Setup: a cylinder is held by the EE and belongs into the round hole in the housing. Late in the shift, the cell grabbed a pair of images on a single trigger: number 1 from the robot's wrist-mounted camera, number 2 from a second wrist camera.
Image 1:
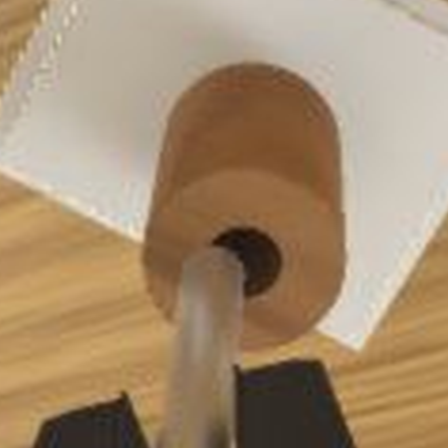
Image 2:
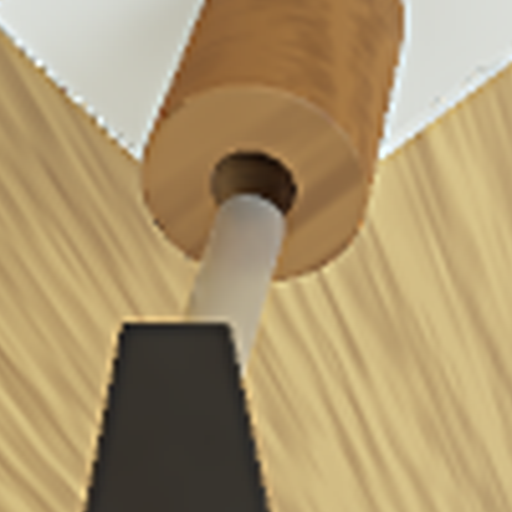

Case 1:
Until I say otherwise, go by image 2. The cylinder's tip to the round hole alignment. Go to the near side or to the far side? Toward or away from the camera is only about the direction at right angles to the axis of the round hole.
near side
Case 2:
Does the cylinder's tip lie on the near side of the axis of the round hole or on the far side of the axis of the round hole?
far side
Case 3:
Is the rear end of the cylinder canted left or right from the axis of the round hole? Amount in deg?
0 degrees
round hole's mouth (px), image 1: (243, 262)
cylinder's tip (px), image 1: (212, 275)
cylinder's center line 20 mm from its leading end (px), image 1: (203, 359)
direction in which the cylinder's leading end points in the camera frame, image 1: [0.05, -0.35, 0.93]
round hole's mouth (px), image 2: (252, 188)
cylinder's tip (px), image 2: (249, 225)
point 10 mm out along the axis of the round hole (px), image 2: (234, 245)
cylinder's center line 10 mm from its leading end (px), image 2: (231, 283)
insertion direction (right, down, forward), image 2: [0.19, -0.51, 0.84]
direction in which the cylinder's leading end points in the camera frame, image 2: [0.19, -0.51, 0.84]
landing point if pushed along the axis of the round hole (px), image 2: (252, 217)
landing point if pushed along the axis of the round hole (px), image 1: (213, 270)
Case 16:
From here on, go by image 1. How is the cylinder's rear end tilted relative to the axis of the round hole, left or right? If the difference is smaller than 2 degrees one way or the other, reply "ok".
ok
